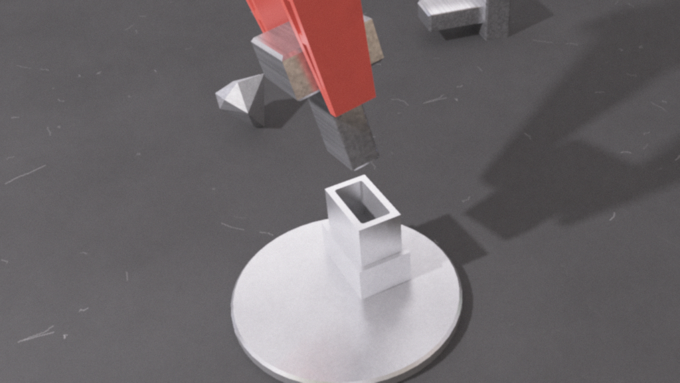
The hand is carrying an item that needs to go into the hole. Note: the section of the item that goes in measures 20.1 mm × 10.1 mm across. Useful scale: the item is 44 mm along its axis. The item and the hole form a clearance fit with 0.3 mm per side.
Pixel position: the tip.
(353, 156)
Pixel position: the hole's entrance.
(361, 201)
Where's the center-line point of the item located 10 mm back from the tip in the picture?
(344, 128)
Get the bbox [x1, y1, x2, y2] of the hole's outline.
[333, 180, 391, 224]
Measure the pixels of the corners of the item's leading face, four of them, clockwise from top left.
(330, 152), (353, 141), (378, 159), (354, 171)
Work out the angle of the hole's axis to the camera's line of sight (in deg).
51
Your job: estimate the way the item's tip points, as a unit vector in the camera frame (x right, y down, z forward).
[0.31, 0.81, 0.49]
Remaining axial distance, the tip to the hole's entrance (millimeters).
19 mm
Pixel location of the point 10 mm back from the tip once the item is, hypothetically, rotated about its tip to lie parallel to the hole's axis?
(351, 129)
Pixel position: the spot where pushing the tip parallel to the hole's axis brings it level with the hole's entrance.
(357, 202)
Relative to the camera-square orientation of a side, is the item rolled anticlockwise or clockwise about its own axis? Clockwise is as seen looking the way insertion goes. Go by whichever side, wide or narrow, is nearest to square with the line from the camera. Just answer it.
Anticlockwise
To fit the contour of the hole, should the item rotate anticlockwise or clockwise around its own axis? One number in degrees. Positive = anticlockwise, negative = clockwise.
0
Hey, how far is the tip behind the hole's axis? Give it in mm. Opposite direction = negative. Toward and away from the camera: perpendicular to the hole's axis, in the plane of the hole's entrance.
-1
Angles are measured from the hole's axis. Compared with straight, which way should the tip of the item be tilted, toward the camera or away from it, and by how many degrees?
Away from the camera, 7°
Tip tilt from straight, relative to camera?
7° toward the camera.
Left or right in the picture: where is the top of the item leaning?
Left
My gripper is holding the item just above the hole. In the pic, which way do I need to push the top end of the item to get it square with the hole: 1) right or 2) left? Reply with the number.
1
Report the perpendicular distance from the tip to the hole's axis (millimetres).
2
